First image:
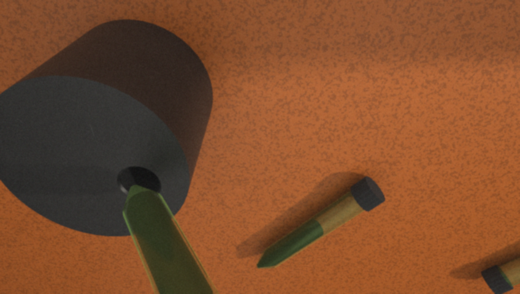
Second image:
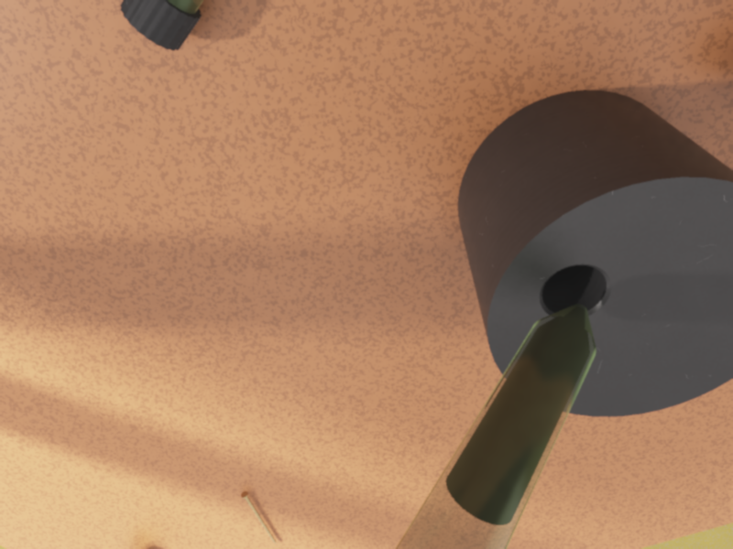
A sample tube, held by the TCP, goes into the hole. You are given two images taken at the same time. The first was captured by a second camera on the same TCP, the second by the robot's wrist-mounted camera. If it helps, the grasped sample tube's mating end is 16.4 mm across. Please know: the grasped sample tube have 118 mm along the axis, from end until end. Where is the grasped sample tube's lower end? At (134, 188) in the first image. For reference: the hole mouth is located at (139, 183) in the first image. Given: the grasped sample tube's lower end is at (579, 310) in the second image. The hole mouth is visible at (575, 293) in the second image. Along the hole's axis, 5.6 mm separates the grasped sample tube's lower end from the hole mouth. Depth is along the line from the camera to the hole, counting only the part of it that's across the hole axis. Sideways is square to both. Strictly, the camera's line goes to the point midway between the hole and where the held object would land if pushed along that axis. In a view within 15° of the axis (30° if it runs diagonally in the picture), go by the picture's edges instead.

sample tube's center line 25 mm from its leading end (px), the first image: (151, 223)
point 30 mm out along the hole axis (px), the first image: (114, 235)
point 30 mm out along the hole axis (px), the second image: (613, 370)
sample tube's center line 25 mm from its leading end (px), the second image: (548, 368)
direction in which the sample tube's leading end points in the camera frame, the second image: [0.56, -0.52, 0.65]
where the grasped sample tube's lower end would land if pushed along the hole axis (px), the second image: (573, 297)
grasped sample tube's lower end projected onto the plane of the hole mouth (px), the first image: (138, 180)
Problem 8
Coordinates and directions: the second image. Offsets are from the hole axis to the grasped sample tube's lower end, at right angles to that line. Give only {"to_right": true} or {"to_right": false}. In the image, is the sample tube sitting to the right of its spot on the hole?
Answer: {"to_right": false}
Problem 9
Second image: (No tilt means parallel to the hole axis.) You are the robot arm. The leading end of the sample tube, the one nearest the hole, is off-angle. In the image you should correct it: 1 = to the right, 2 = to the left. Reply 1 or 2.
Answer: 2
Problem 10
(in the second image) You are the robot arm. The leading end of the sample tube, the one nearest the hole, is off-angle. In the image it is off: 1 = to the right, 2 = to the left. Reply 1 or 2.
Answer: 1
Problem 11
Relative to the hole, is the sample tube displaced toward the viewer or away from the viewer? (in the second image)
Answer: Away from the viewer
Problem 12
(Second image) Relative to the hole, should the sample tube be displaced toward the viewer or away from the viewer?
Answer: Toward the viewer
